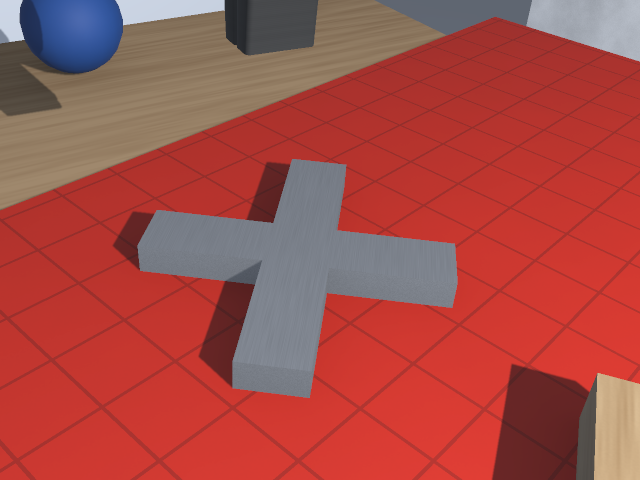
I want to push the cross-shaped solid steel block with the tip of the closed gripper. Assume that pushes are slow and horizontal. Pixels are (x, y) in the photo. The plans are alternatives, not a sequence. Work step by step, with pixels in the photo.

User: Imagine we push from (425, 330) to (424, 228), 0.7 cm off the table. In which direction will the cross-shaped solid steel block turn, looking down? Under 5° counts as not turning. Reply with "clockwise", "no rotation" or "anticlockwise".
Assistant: Center of mass: (299, 257)
Looking along the push, its line passes 5.2 cm right of the center of mass.
Pushing on the right turns it counterclockwise.
Answer: anticlockwise

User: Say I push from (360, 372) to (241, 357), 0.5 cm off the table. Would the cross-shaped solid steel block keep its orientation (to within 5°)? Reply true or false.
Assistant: Center of mass: (299, 257)
Looking along the push, its line passes 6.1 cm left of the center of mass.
Pushing on the left turns it clockwise.
Answer: false

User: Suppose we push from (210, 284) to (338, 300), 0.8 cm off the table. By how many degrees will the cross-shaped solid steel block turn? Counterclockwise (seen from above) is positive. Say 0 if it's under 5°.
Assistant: Center of mass: (299, 257)
Looking along the push, its line passes 2.7 cm right of the center of mass.
Pushing on the right turns it counterclockwise.
Answer: 31

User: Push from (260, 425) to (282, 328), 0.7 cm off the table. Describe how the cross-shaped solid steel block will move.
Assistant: Center of mass: (299, 257)
The line of the push goes through the center of mass.
That leaves almost no lever to turn it.
Answer: It slides along with almost no turn.

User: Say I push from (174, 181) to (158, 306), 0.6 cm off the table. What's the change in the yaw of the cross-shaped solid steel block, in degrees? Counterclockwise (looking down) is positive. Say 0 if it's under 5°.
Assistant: Center of mass: (299, 257)
Looking along the push, its line passes 5.5 cm right of the center of mass.
Pushing on the right turns it counterclockwise.
Answer: 42

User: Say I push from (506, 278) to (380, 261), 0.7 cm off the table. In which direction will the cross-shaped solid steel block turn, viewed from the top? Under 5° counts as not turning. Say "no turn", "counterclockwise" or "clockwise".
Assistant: Center of mass: (299, 257)
Looking along the push, its line passes 0.3 cm right of the center of mass.
That leaves almost no lever to turn it.
Answer: no turn
